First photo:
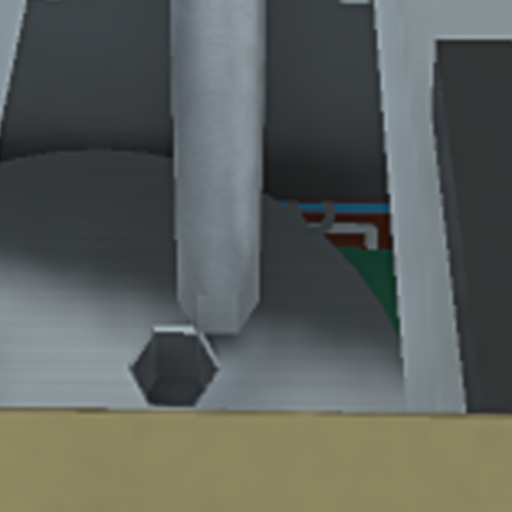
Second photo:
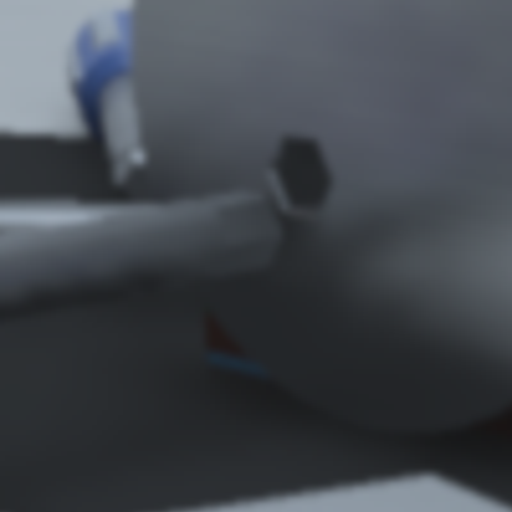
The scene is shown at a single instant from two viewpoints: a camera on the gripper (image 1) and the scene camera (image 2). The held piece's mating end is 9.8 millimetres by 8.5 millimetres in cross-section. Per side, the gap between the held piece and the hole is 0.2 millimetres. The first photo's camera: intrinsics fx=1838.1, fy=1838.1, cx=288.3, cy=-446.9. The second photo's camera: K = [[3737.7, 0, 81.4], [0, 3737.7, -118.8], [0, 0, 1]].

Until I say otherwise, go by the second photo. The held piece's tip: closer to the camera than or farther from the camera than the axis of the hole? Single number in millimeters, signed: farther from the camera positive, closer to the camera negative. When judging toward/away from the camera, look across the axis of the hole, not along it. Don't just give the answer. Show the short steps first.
The second photo: leading end at [257, 228], hole at [300, 175]
The first photo: leading end at [218, 302], hole at [174, 366]
Let g be the gap along the axis, d the offset away from the second photo's camera, and s the offset downward in the second photo
s ≈ 5.3 mm
In the second photo it looks 6.3 mm out along the axis: 0.72 g + 0.7 d - 0.01 s = 6.3
In the first photo it looks 5.6 mm across the axis (right is positive): 0.98 d - 0.19 s = 5.6
Solving: g = 2.3 mm, d = 6.7 mm
=> 6.7
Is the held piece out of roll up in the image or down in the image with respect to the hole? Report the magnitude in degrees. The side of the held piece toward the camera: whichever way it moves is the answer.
0 degrees
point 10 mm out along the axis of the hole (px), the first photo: [172, 323]
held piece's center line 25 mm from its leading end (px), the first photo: [218, 187]
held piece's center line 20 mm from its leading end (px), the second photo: [137, 251]
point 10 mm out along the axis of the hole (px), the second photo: [241, 186]
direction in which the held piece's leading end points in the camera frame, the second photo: [0.75, -0.08, 0.66]
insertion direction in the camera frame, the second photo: [0.75, -0.08, 0.66]
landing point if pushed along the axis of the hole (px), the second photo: [271, 225]
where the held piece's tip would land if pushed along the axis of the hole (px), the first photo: [218, 312]
